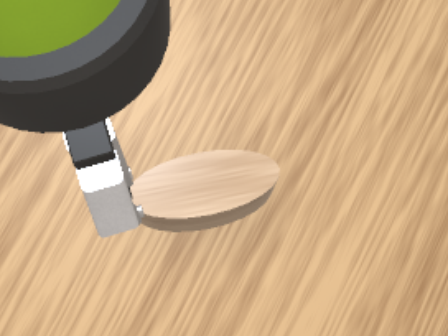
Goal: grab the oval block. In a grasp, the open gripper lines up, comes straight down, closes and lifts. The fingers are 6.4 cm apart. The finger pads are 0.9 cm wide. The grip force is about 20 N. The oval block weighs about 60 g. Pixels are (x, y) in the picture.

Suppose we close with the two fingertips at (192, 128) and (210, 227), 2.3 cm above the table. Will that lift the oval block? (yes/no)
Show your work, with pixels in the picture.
Way in: clear.
The fingers overlap it by 1.4 cm from their tips.
Width at the pads: 3.7 cm
Once gripped, the pads press on it head-on.
Weight: about 60 g
Center of mass: (203, 192), 0.1 cm horizontally from the middle of where it's gripped
The pads can hold that.
Answer: yes
